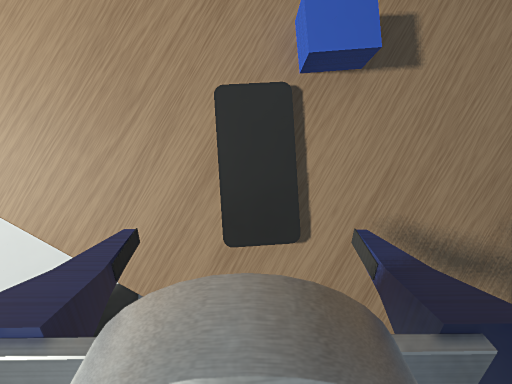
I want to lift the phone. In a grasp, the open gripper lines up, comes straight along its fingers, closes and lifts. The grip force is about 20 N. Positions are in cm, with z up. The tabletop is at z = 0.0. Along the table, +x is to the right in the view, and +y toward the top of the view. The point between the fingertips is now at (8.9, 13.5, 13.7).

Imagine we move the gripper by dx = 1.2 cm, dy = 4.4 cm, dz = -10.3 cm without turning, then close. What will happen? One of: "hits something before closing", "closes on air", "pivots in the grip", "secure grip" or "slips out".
closes on air
